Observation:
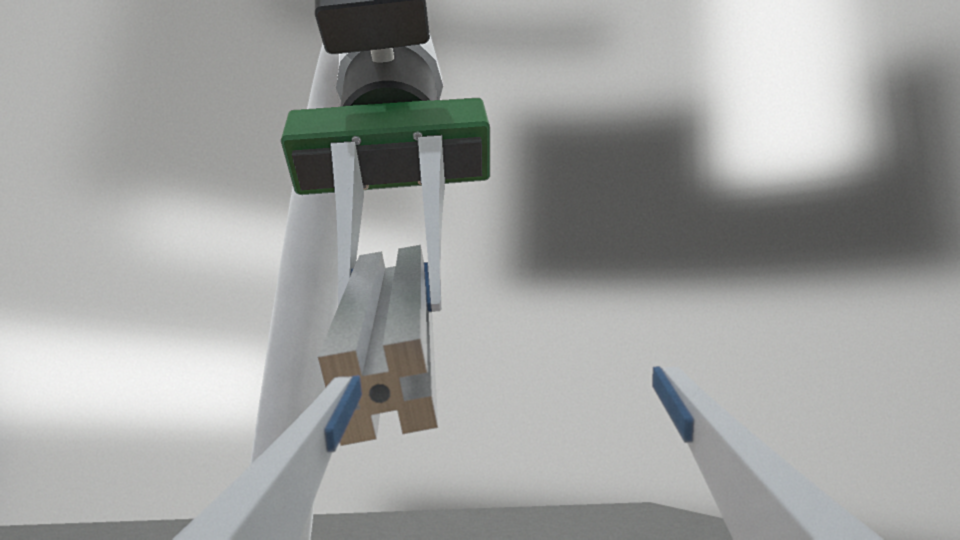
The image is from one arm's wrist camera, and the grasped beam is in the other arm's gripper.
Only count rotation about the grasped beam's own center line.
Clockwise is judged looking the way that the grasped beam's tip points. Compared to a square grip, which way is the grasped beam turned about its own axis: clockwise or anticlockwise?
Clockwise
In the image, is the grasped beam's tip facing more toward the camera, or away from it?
Toward
